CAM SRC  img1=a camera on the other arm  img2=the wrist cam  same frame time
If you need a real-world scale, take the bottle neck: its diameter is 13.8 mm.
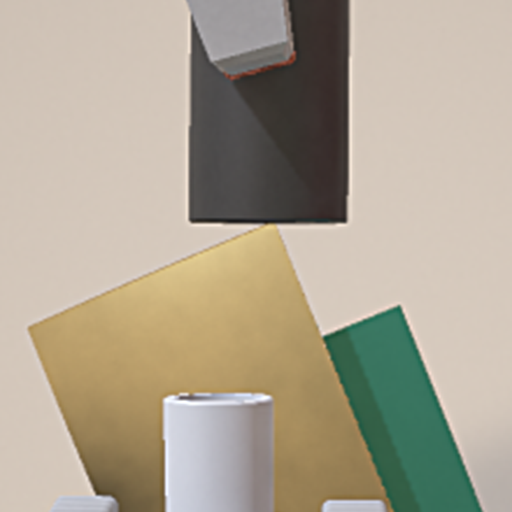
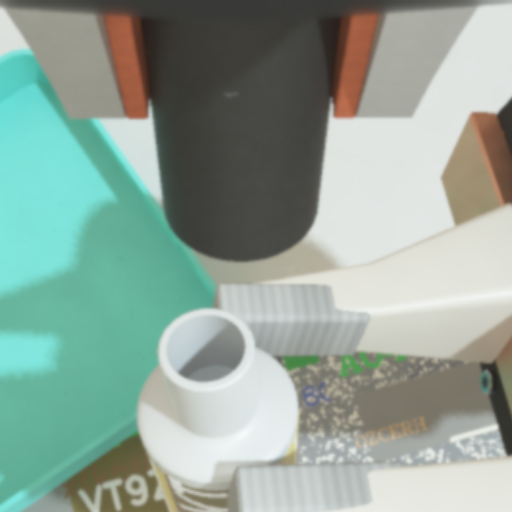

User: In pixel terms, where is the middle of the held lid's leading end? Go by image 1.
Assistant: (268, 222)

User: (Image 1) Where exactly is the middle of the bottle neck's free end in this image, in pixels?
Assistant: (218, 397)

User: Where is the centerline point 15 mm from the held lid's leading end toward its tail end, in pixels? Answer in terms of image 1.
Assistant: (269, 97)

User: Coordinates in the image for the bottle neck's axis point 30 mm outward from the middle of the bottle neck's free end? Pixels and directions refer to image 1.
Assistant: (218, 158)

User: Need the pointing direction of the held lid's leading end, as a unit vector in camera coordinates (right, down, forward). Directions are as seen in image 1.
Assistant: [-0.01, 0.99, 0.15]

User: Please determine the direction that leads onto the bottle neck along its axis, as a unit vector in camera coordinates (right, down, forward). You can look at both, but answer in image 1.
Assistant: [0.00, 1.00, 0.09]

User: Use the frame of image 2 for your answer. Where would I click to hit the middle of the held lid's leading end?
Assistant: (240, 202)

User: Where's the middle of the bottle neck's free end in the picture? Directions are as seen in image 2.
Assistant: (205, 347)

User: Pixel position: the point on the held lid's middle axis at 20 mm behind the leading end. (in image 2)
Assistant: (240, 62)

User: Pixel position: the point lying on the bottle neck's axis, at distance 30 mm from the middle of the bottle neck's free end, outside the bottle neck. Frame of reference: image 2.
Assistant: (178, 200)

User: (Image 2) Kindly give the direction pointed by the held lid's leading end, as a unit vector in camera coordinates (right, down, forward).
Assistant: [0.01, 0.50, 0.87]

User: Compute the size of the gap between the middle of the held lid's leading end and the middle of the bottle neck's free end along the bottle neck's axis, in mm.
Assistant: 21.3 mm

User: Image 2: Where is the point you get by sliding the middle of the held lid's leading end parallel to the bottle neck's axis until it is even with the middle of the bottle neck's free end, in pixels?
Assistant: (249, 304)

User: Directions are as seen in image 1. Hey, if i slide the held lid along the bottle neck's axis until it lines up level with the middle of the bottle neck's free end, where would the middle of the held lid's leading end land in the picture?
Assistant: (268, 402)

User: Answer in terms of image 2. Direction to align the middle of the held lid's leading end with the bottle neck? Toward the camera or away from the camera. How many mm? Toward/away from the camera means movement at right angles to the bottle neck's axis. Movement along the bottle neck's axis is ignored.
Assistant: Toward, 6.4 mm

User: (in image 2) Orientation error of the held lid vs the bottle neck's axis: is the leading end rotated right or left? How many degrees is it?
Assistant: Left, 4 degrees

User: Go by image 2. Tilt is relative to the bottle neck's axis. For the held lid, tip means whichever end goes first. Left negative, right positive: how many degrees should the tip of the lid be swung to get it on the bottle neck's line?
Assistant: 4°
